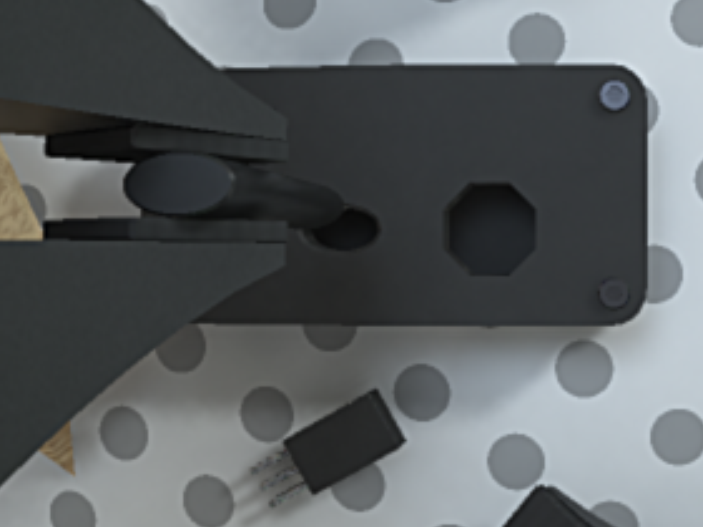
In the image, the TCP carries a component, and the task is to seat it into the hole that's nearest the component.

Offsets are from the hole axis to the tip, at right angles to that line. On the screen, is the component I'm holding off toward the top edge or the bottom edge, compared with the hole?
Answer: top
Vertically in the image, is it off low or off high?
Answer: High
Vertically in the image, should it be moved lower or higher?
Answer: Lower
